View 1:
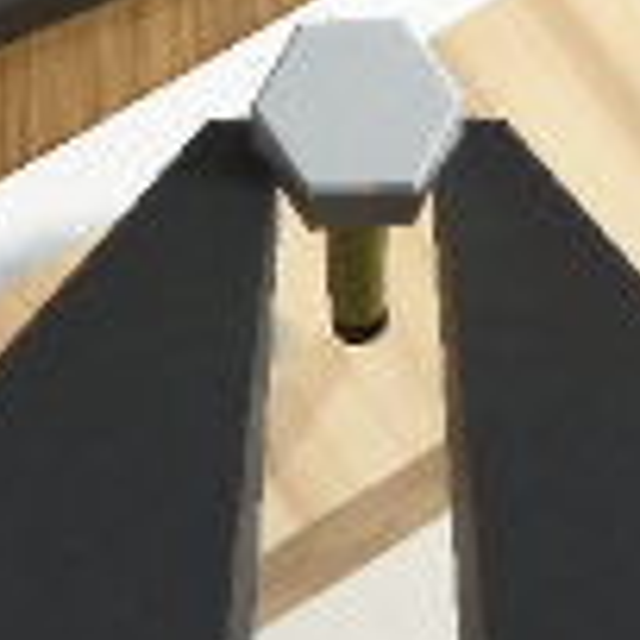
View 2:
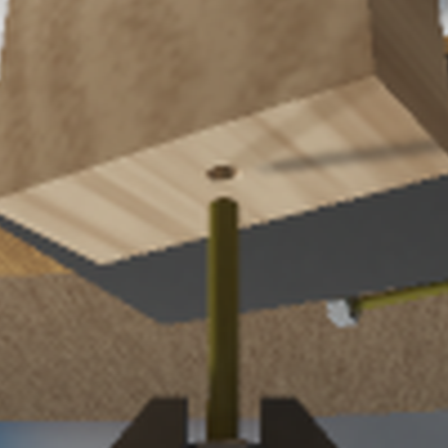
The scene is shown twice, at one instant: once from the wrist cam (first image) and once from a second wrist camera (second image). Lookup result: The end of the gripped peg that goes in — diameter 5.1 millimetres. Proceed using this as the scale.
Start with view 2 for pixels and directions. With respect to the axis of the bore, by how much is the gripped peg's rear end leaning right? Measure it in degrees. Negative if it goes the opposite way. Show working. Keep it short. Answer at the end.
Tip at [223, 203]
30 mm back along its center line: [223, 379]
If it were straight, that would be at [223, 379]
The difference has a component of 0.1 px right
At about 6.52 px/mm, that's 0.1 / 6.52 = 0.0 mm
Its rear end leans asin(0.0 / 30) = 0° that way
Final answer: 0

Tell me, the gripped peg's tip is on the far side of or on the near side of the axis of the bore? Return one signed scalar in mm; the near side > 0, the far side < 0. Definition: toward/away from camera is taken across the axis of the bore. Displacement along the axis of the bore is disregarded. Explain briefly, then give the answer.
View 2: tip at [223, 203], bore at [223, 174]
View 1: tip at [356, 300], bore at [356, 317]
Let g be the gap along the axis, d the offset away from view 2's camera, and s the offset to the right in view 2
s ≈ 0.0 mm
In view 2 it looks 4.7 mm out along the axis: 0.89 g + 0.45 d = 4.7
In view 1 it looks 1.5 mm out along the axis: 0.27 g + 0.96 d = 1.5
Solving: g = 5.2 mm, d = 0.1 mm
Final answer: -0.1
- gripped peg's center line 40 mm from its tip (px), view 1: [356, 150]
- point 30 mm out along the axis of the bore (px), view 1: [357, 213]
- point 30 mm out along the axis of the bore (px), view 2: [223, 347]
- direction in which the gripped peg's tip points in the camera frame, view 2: [0.00, -0.91, 0.42]
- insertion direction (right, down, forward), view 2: [0.00, -0.91, 0.41]
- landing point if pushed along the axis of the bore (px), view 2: [223, 174]
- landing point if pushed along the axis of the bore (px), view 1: [356, 316]
